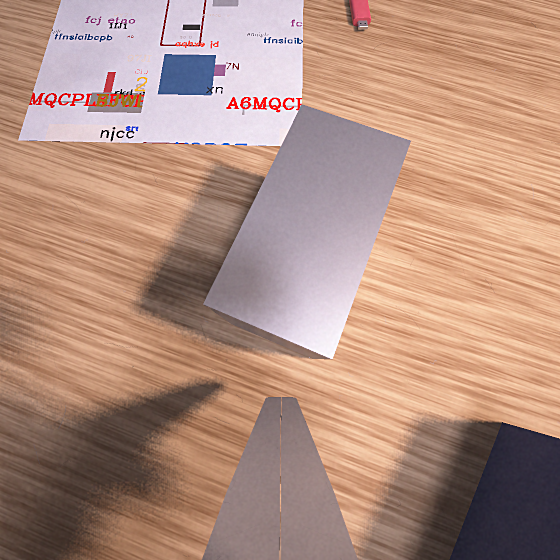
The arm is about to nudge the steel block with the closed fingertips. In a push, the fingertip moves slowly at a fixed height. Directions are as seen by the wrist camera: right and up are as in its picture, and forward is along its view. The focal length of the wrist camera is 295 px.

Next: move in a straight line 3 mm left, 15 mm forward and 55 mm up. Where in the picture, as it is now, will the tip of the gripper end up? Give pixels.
(274, 273)

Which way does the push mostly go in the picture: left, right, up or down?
up

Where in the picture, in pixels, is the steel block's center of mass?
(308, 246)

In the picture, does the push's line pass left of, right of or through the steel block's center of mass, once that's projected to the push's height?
Left of it

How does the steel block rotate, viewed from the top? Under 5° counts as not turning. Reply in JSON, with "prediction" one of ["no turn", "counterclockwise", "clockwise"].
{"prediction": "clockwise"}

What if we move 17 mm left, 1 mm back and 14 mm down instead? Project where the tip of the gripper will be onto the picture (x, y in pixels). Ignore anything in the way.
(241, 435)

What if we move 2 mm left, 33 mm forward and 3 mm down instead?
(276, 380)
